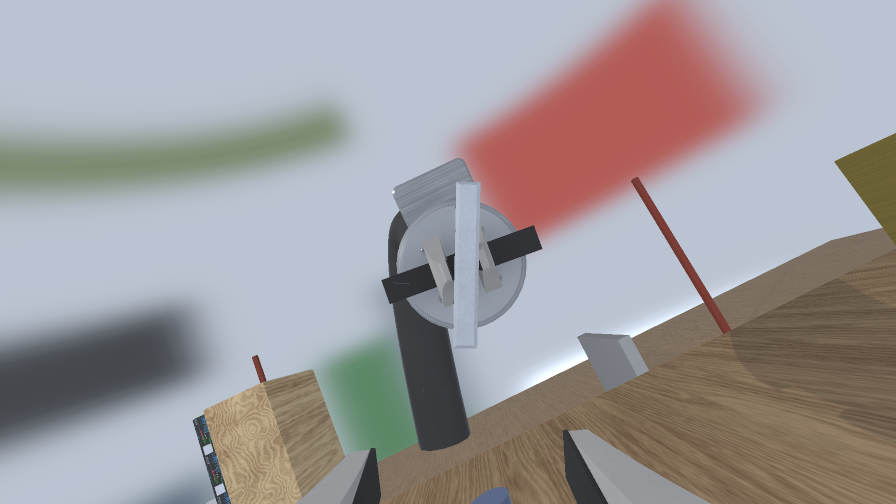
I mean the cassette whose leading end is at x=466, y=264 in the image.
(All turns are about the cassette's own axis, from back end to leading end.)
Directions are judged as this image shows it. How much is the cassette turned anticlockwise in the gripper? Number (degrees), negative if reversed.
-21
